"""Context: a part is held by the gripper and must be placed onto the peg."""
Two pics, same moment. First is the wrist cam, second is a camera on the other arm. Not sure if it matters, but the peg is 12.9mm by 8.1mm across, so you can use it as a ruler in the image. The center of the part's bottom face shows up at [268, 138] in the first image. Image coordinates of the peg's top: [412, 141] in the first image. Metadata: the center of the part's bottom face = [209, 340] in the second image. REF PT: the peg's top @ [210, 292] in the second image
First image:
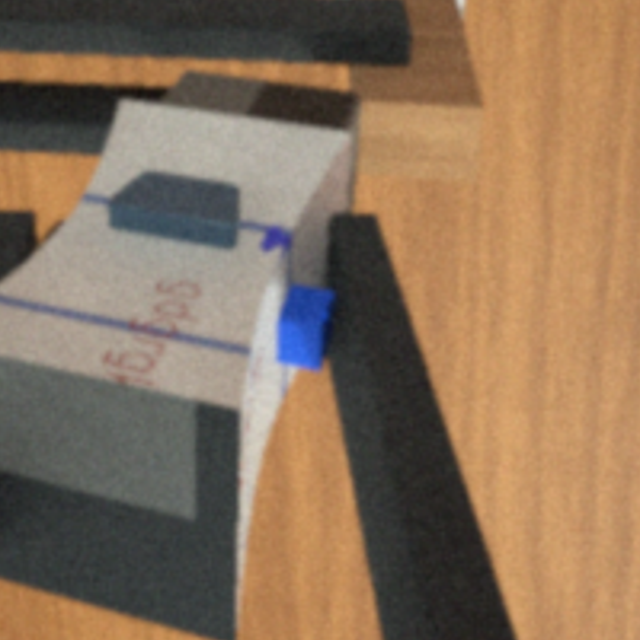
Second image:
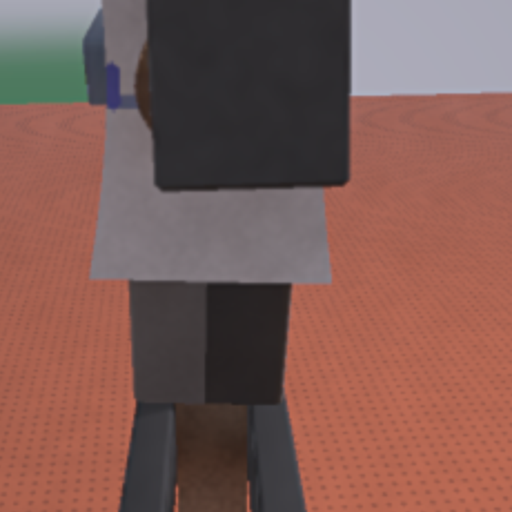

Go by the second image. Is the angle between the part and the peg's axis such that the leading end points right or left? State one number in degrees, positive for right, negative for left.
-1
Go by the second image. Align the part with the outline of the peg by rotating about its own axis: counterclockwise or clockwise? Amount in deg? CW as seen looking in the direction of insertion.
counterclockwise, 1°
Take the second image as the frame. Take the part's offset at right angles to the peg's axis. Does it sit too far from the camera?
No.
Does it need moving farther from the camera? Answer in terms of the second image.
Yes.
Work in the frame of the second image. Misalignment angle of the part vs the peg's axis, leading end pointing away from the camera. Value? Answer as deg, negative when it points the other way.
9
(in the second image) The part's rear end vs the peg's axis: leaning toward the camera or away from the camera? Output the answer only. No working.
toward
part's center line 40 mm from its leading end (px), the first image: [125, 404]
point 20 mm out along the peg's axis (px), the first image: [422, 249]
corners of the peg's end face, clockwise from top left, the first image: [348, 100], [483, 107], [476, 181], [345, 173]
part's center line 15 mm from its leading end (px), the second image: [211, 204]
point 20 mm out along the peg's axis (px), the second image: [208, 121]
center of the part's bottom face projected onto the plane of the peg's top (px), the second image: [209, 356]
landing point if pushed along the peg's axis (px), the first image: [269, 131]
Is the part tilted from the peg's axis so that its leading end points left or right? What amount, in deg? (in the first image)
right, 9°
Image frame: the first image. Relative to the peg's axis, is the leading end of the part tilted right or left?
right
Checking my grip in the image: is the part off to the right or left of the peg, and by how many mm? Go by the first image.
Left, 14 mm
